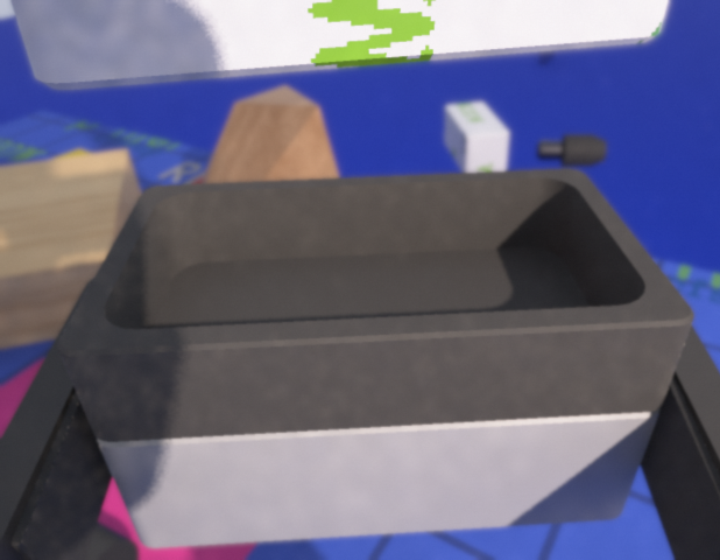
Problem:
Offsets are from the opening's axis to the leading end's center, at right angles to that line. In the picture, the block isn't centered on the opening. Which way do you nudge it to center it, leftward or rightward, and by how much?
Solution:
Rightward, 1.5 mm
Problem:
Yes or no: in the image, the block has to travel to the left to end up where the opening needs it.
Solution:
No
